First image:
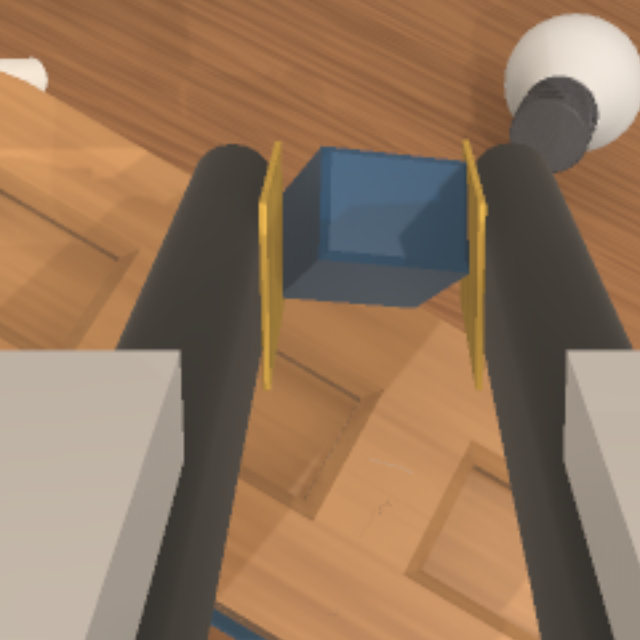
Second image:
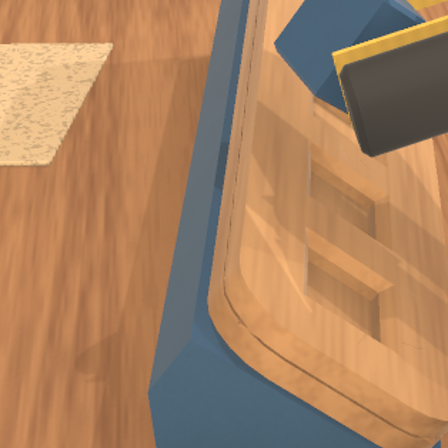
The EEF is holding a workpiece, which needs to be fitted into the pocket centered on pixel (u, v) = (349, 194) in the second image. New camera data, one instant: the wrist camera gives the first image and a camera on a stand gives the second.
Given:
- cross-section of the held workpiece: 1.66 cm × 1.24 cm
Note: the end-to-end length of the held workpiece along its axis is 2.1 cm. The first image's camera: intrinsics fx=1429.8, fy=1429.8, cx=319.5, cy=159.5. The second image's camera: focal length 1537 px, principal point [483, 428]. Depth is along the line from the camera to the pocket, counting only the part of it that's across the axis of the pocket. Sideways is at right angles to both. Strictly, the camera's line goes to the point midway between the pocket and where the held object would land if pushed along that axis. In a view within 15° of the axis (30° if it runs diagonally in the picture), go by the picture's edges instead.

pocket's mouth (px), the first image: [268, 406]
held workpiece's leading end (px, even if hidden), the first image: [345, 253]
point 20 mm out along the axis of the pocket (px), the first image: [288, 367]
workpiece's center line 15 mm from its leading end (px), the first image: [383, 221]
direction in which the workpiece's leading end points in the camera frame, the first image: [-0.25, 0.29, 0.92]
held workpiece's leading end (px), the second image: [316, 85]
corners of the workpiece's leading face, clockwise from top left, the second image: [276, 51], [318, 75], [356, 119], [314, 96]
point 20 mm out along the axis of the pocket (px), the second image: [416, 112]
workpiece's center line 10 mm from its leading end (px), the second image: [350, 39]
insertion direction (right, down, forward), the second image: [-0.63, 0.67, 0.40]
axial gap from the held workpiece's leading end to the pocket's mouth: 13.7 mm
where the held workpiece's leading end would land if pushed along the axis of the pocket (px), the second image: [271, 143]
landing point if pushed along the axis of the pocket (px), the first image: [328, 286]
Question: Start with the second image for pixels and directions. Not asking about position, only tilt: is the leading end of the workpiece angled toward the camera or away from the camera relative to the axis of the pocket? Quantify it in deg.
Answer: toward, 8°
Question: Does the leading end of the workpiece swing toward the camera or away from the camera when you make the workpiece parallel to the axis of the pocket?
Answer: away
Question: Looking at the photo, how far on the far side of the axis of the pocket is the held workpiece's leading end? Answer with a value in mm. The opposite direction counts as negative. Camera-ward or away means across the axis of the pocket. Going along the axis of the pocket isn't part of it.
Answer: -5.2
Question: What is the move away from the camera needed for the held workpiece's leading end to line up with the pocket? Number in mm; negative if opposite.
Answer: 5.2
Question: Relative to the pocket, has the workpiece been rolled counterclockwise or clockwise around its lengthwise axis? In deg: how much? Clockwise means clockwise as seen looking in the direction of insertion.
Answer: counterclockwise, 28°
